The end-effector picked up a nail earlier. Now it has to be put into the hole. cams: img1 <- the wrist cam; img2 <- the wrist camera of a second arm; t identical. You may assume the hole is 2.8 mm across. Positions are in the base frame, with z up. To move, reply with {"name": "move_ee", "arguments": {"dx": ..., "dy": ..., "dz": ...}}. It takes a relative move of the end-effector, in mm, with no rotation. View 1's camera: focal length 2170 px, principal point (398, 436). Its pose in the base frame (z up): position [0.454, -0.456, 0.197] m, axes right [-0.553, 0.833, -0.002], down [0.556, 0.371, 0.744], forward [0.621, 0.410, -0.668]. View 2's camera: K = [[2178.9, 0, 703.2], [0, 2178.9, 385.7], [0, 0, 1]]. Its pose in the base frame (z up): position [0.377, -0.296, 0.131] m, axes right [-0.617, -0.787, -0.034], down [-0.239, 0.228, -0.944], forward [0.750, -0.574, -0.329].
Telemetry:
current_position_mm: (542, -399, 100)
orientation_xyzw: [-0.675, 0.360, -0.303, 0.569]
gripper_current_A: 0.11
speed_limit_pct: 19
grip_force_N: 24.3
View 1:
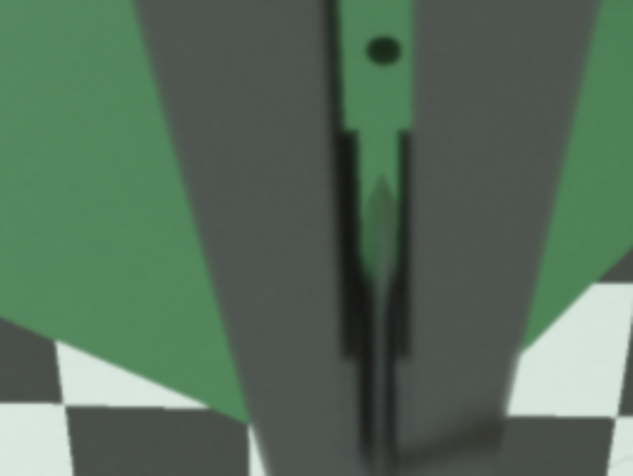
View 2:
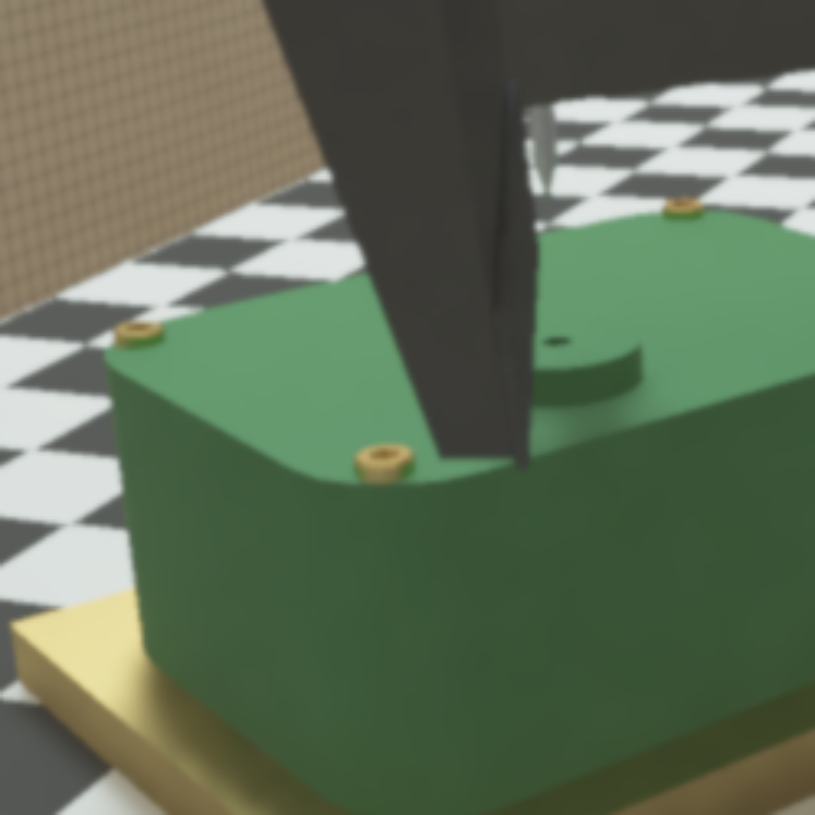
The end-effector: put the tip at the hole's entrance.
{"name": "move_ee", "arguments": {"dx": 0, "dy": 0, "dz": -14}}
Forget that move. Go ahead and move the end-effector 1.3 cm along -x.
{"name": "move_ee", "arguments": {"dx": -13, "dy": 0, "dz": 0}}
